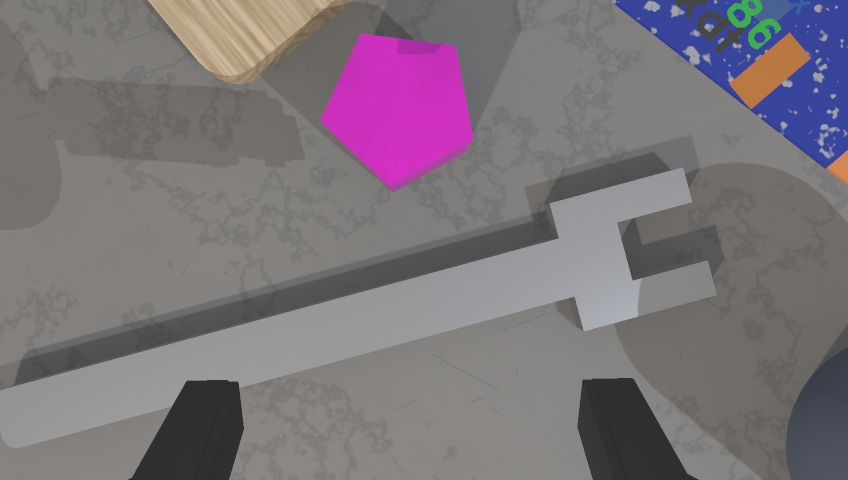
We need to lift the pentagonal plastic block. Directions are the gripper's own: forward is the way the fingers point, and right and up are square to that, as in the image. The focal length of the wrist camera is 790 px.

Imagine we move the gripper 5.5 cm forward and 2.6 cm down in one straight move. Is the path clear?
Yes.

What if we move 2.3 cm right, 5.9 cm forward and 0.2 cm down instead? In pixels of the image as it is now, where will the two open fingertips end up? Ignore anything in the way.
(378, 263) and (623, 262)

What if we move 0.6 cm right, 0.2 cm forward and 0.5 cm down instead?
(279, 417) and (607, 415)
